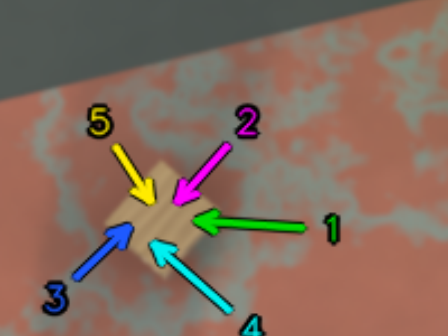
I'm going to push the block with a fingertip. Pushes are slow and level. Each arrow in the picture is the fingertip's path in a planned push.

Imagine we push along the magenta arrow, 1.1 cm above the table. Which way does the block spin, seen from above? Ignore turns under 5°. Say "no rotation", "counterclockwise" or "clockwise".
no rotation
